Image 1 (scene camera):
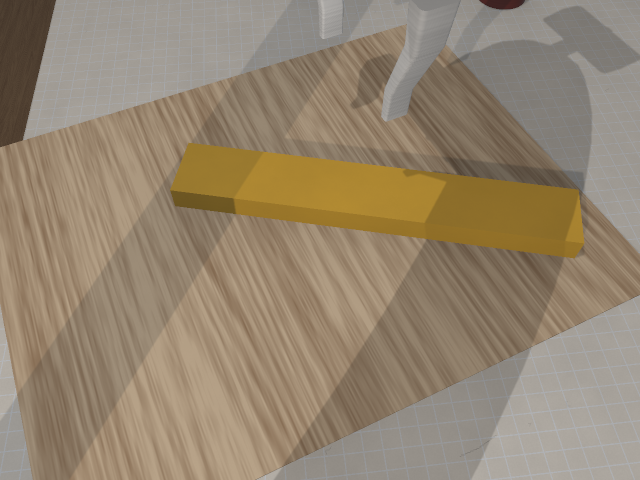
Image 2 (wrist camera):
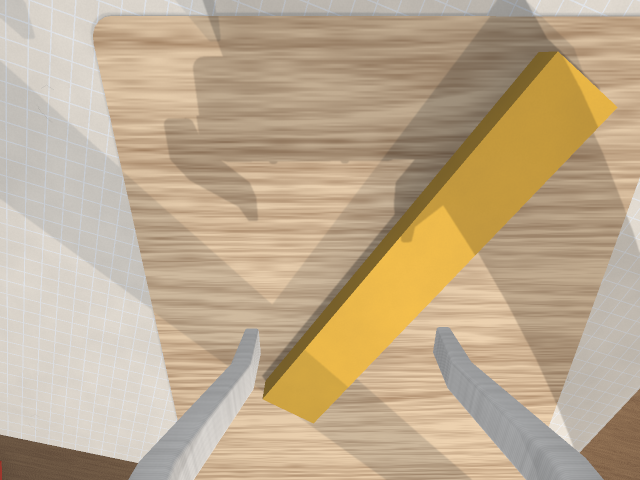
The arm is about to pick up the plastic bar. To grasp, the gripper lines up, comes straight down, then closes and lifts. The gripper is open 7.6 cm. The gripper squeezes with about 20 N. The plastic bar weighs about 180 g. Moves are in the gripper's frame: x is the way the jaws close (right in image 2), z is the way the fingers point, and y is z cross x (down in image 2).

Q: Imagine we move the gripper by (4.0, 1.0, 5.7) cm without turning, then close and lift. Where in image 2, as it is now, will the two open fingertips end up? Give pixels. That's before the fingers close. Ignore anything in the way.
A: (342, 289) and (473, 288)

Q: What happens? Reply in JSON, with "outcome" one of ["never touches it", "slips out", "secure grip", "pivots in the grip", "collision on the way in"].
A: {"outcome": "never touches it"}

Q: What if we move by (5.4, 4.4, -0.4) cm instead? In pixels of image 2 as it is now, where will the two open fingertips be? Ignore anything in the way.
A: (380, 419) and (540, 418)

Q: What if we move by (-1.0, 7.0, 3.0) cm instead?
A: (258, 402) and (387, 401)

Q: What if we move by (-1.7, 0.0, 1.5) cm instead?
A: (227, 320) and (388, 319)

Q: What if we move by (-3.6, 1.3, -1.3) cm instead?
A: (170, 388) and (352, 386)
